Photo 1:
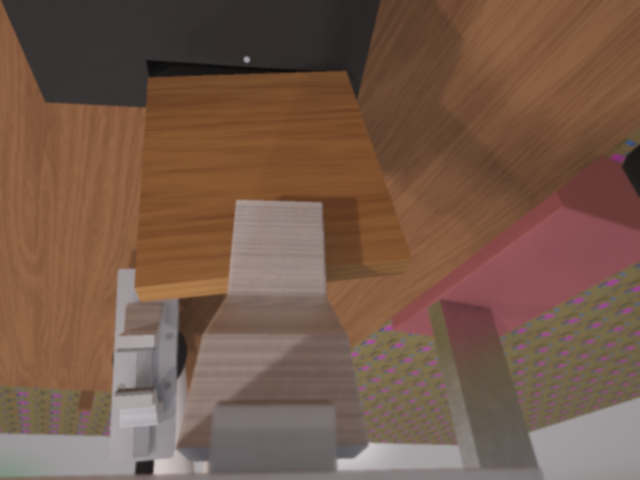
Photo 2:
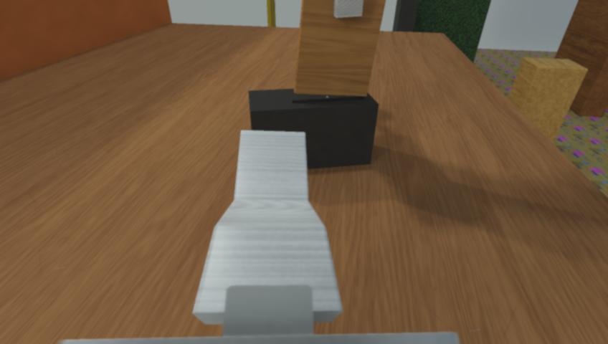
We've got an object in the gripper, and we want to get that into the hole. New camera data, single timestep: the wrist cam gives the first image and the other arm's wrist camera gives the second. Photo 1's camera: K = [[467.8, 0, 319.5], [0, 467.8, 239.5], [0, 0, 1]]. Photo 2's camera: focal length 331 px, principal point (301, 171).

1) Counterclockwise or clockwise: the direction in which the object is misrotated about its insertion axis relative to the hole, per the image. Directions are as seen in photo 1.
counterclockwise
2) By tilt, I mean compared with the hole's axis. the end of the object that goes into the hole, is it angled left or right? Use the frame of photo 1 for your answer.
left
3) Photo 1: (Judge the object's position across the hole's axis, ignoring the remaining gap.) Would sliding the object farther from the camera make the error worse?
No
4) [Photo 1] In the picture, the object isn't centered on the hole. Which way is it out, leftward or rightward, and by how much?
Rightward, 1.5 mm
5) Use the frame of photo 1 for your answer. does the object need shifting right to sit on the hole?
no
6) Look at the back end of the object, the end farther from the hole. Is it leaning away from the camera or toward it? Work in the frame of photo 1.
Toward it
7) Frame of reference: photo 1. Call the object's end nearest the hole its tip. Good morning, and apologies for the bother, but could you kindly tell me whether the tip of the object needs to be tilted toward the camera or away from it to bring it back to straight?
Toward
